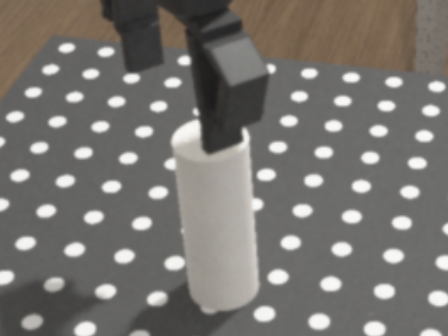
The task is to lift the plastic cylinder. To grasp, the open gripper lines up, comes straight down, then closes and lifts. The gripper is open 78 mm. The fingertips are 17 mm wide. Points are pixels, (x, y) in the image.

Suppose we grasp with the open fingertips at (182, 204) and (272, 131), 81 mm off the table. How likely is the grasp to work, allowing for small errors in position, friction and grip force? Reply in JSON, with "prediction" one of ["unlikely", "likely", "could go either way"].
{"prediction": "likely"}
